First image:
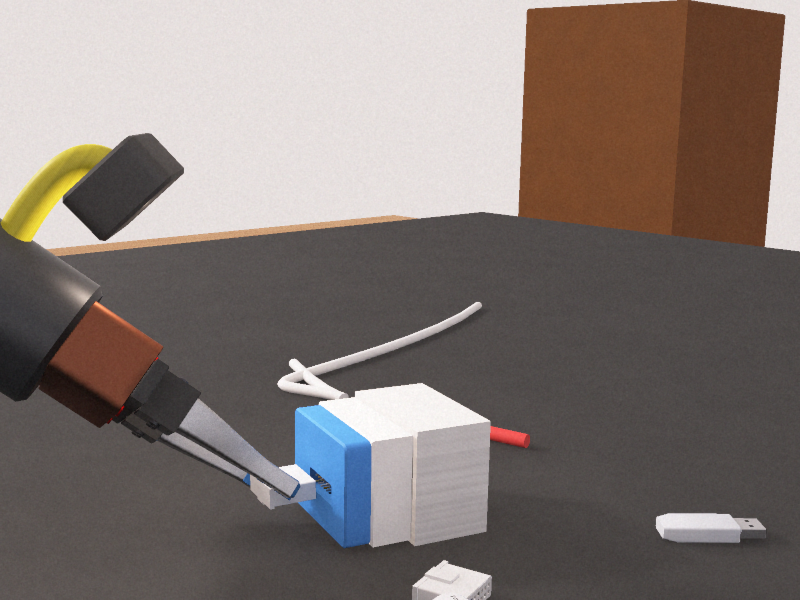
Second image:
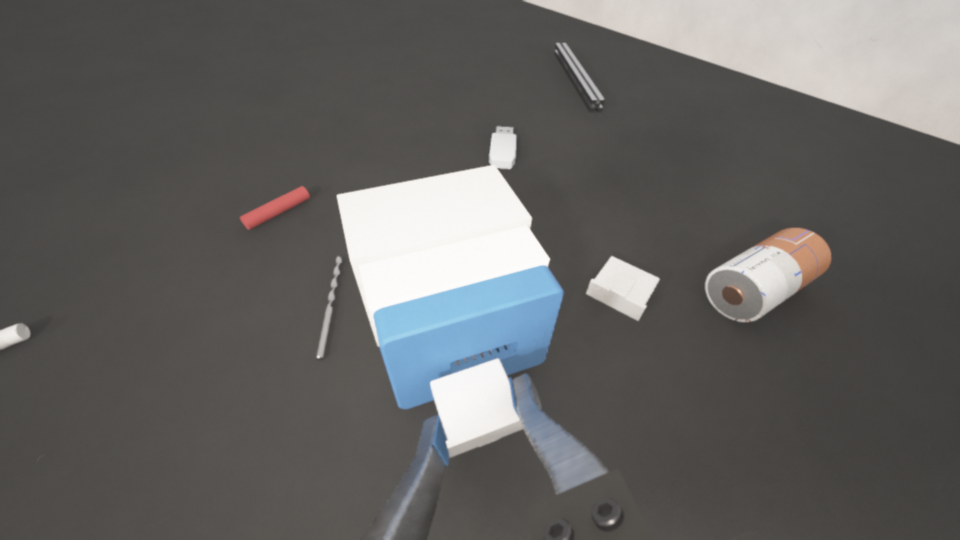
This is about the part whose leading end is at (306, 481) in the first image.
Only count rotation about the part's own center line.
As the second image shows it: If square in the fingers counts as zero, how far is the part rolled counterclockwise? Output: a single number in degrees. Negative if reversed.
-21.5
